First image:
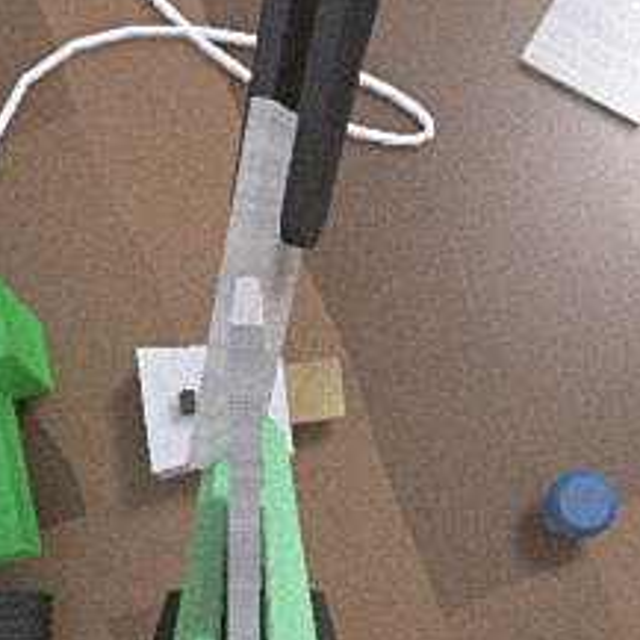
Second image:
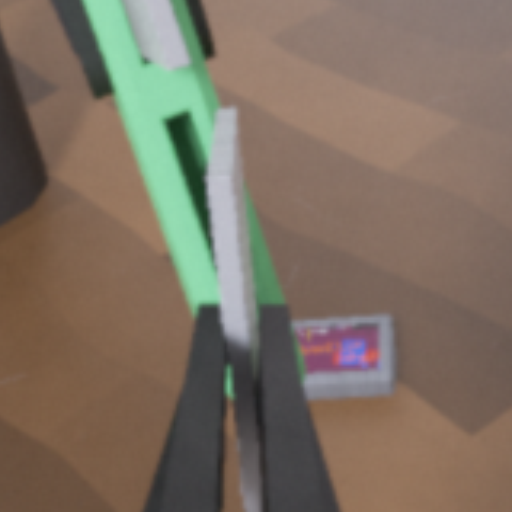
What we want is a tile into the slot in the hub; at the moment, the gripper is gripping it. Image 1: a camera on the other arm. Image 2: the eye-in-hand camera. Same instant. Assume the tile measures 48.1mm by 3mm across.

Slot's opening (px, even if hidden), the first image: [246, 447]
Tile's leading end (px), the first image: [231, 439]
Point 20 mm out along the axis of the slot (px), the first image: [246, 326]
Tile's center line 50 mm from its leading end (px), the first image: [294, 120]
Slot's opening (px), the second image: [226, 257]
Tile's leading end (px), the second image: [241, 253]
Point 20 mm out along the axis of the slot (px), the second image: [248, 287]
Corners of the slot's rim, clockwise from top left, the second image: [163, 119], [190, 110], [284, 383], [259, 393]
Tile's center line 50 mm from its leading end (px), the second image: [240, 367]
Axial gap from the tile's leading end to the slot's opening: 1.3 mm
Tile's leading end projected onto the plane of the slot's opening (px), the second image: [240, 251]
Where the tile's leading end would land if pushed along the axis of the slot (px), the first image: [231, 447]
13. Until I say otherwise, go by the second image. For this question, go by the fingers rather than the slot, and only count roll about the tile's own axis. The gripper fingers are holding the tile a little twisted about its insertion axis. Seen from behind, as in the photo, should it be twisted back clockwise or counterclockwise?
Clockwise
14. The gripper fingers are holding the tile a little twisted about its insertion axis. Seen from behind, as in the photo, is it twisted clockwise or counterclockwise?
Counterclockwise
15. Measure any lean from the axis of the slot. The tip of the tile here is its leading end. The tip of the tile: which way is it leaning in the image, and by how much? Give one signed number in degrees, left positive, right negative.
-10°
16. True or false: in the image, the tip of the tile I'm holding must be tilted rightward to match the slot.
False
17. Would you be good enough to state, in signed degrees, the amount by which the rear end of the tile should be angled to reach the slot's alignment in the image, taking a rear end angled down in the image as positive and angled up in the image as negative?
-3°
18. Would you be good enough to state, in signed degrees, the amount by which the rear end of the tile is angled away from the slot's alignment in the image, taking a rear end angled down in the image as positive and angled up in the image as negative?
+3°
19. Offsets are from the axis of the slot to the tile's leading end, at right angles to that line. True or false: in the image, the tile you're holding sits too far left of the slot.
False
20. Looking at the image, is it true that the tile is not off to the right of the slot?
No
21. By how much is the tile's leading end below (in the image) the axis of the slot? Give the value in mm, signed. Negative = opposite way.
-0.9
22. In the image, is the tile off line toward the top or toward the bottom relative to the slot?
Toward the top
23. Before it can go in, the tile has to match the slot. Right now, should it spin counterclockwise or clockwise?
counterclockwise
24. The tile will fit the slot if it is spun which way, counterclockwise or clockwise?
counterclockwise
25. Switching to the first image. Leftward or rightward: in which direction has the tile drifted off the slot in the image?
Leftward
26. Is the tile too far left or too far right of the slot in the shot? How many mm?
Left, 2.5 mm
